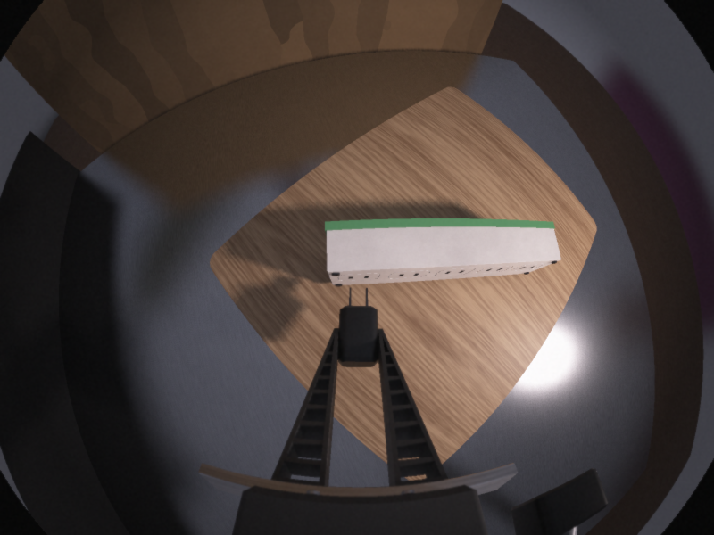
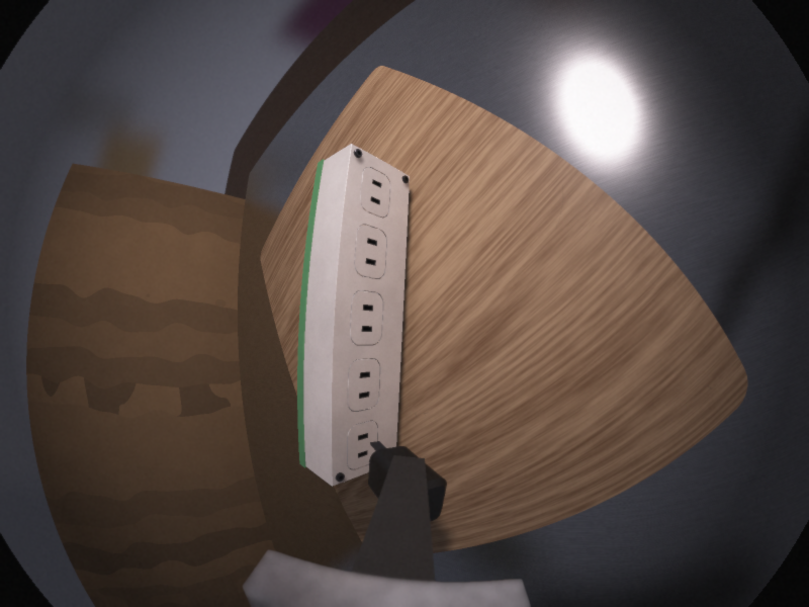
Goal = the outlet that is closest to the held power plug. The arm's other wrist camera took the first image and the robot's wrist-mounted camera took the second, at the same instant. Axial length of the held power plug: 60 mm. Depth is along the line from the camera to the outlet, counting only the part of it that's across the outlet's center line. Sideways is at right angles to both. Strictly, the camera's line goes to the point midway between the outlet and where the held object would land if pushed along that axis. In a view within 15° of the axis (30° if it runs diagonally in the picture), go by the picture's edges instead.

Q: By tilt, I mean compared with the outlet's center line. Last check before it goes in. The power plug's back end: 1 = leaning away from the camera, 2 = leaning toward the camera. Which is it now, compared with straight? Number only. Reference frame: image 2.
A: 2

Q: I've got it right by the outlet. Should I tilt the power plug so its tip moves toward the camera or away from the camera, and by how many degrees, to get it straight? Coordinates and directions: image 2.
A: Tip toward the camera, 15°

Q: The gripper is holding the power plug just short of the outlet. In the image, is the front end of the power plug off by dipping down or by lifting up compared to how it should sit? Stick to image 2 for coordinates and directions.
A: up

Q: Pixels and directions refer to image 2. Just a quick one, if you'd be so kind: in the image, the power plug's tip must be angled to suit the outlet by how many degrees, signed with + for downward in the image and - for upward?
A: +14°
